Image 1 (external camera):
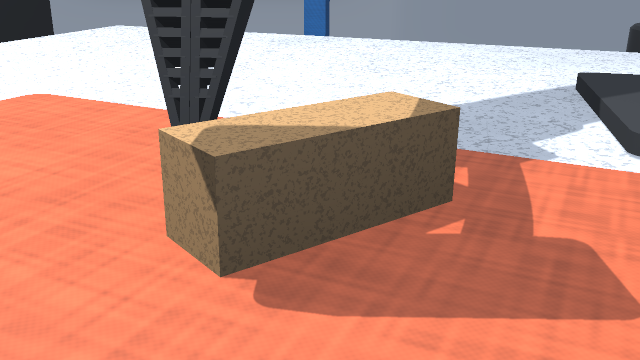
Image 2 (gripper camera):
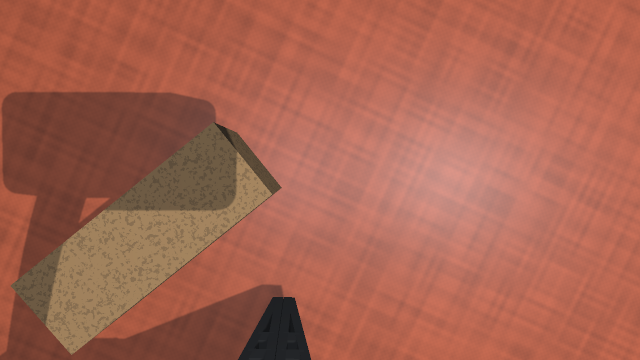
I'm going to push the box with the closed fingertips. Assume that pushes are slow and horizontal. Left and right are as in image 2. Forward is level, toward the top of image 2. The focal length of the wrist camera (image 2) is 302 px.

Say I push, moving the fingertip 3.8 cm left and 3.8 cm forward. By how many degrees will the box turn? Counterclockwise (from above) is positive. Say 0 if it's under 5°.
18
